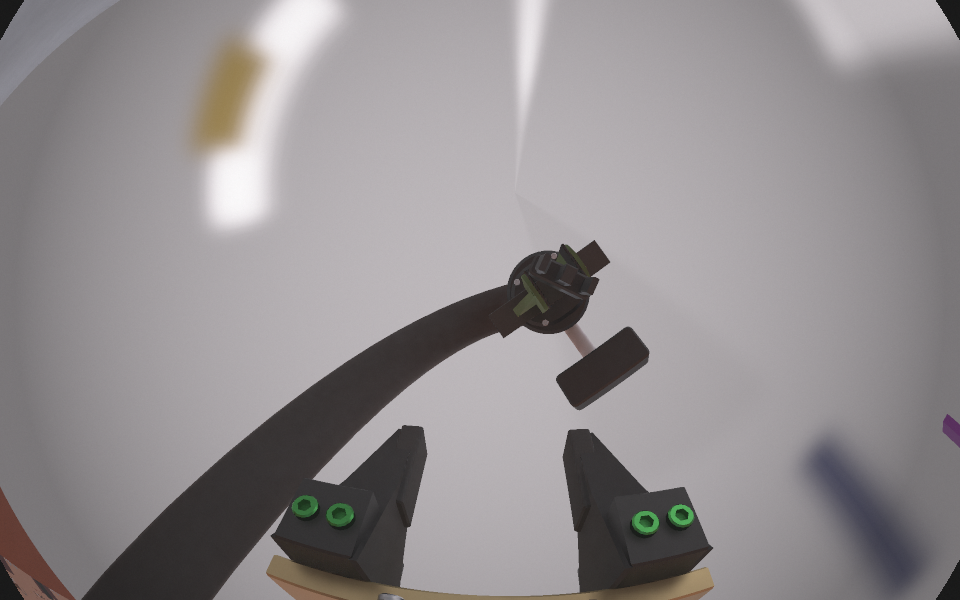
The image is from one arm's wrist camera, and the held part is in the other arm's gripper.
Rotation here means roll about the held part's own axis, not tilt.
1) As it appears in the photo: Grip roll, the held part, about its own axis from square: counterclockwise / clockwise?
counterclockwise
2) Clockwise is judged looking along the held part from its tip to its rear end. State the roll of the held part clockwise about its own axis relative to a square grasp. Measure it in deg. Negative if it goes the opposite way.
-29.6
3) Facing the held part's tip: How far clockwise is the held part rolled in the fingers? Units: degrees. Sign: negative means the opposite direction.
-29.6
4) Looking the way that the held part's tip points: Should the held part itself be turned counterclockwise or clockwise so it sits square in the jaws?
counterclockwise
